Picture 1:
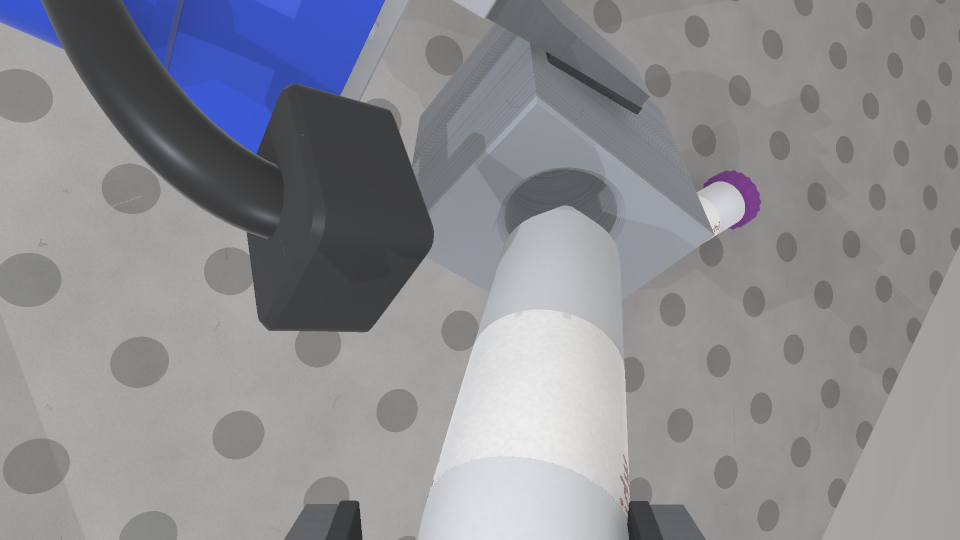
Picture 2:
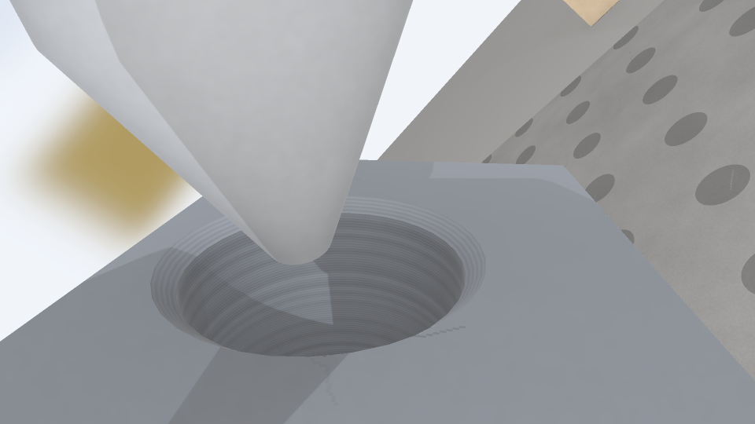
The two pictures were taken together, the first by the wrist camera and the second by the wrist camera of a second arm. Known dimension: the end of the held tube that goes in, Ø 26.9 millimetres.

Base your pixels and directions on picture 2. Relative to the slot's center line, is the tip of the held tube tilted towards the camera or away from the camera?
away

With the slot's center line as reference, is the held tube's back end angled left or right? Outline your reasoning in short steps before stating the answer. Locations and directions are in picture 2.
Tip at (300, 242)
20 mm back along its center line: (251, 54)
If it were straight, that would be at (284, 42)
The difference has a component of 30.3 px left
At about 12.06 px/mm, that's 30.3 / 12.06 = 2.5 mm
Its back end leans asin(2.5 / 20) = 7° that way, so its tip points right
So: left

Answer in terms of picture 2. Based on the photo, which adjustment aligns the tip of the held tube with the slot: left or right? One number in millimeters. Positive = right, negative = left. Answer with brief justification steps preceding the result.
Tip at (300, 242), slot at (324, 250)
Gap along the axis ≈ 1.1 mm
Pushed straight in, it lands at (301, 251)
Its miss has a component of 23.0 px left
Scale that way ≈ 9.39 px/mm
Offset = 23.0 / 9.39 = 2.4 mm
So: 2.4

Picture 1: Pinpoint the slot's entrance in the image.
(561, 221)

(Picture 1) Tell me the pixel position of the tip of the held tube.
(566, 217)

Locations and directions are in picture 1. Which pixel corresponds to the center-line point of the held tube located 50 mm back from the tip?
(550, 335)

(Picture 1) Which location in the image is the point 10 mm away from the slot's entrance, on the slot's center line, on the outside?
(564, 246)

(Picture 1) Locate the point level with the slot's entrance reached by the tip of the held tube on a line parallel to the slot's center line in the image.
(565, 214)
